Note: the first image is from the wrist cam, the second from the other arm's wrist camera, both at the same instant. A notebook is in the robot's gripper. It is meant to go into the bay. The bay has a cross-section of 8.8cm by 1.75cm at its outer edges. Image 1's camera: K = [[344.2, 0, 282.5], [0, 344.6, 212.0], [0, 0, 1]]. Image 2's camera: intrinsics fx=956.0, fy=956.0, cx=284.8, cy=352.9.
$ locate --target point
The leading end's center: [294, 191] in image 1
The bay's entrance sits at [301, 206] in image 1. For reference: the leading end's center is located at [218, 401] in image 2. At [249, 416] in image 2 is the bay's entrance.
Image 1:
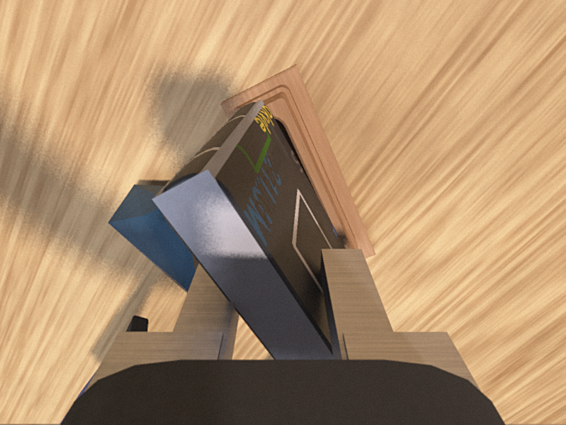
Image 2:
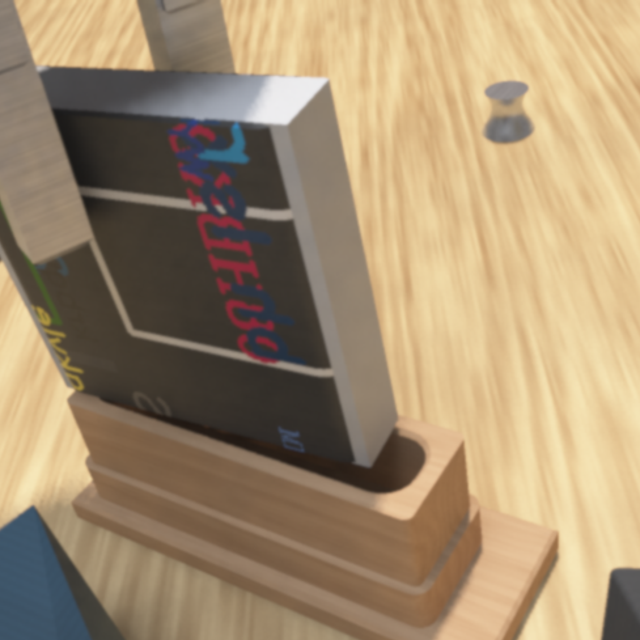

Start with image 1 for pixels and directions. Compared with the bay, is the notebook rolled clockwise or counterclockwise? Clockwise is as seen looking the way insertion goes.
counterclockwise
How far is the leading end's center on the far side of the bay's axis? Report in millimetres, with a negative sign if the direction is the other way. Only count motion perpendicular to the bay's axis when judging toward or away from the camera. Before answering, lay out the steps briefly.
Image 1: leading end at [294, 191], bay at [301, 206]
Image 2: leading end at [218, 401], bay at [249, 416]
Let g be the gap along the axis, d the offset away from image 1's camera, and s the offset to the right in image 1
s ≈ -2.9 mm
In image 1 it looks -7.2 mm out along the axis: 0.43 g + 0.9 d + 0.02 s = -7.2
In image 2 it looks 5.4 mm out along the axis: 0.76 g - 0.6 d + 0.25 s = 5.4
Solving: g = 1.3 mm, d = -8.6 mm
Answer: -8.6
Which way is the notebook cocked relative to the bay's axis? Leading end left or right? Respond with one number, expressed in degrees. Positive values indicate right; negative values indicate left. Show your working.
Leading end at [294, 191]
50 mm back along its center line: [287, 252]
If it were straight, that would be at [296, 249]
The difference has a component of 9.1 px left
At about 3.01 px/mm, that's 9.1 / 3.01 = 3.0 mm
Its tail end leans asin(3.0 / 50) = 3° that way, so its leading end points right
Answer: 3
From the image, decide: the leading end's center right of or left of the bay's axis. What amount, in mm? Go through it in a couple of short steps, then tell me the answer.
Leading end at [294, 191], bay at [301, 206]
Gap along the axis ≈ 1.4 mm
Pushed straight in, it lands at [294, 190]
Its miss has a component of 6.2 px left
Scale that way ≈ 2.13 px/mm
Offset = 6.2 / 2.13 = 2.9 mm
Answer: 2.9 mm left
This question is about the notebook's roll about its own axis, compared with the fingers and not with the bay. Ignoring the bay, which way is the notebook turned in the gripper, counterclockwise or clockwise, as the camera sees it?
It's turned counterclockwise in the gripper.
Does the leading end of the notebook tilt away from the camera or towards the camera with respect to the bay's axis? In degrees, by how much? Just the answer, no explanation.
1° towards
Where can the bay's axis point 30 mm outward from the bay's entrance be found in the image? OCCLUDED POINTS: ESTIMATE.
[303, 238]
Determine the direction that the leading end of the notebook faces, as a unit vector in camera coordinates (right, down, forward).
[0.08, -0.46, 0.88]
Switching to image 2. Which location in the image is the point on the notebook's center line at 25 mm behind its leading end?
[188, 321]
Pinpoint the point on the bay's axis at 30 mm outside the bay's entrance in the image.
[220, 313]
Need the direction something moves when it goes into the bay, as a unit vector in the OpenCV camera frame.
[0.18, 0.77, 0.61]
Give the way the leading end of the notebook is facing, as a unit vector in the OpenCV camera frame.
[0.22, 0.73, 0.64]
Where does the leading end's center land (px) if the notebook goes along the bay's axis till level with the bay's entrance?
[220, 405]
